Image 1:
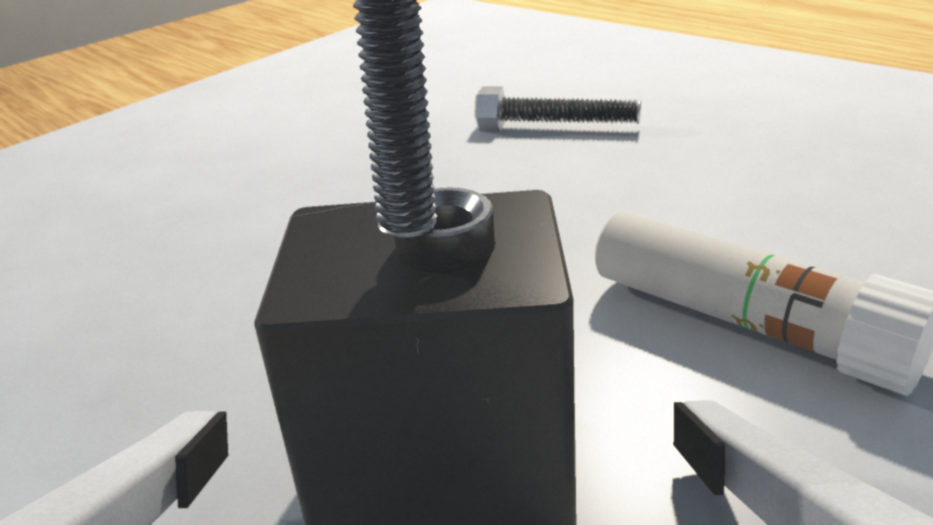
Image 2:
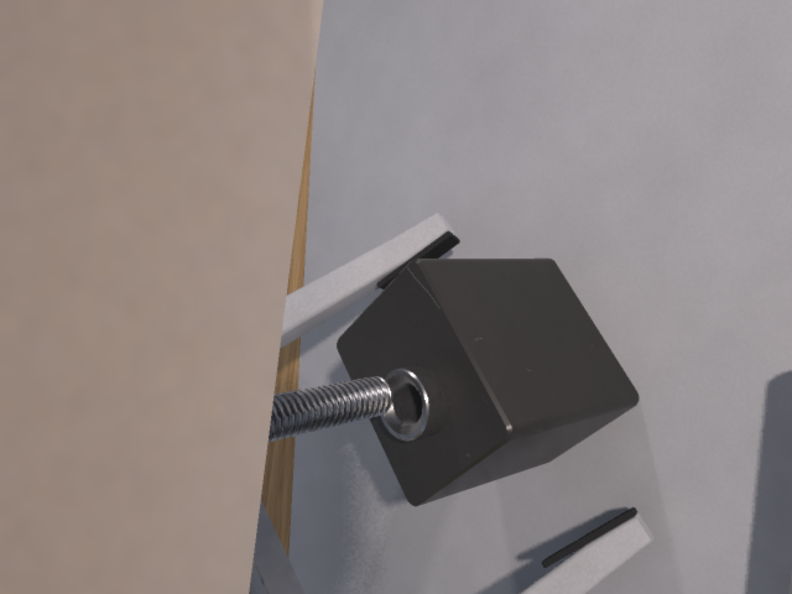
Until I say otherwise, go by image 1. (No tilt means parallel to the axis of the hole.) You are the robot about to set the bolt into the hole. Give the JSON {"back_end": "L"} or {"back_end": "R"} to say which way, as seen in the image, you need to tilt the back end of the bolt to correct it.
{"back_end": "L"}
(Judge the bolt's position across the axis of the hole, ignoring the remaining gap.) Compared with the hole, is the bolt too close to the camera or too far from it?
Too close
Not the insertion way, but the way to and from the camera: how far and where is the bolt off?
4.7 mm too close to the camera
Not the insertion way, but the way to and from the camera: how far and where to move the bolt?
4.7 mm farther from the camera
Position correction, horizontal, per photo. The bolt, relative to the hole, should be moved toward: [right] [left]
Right
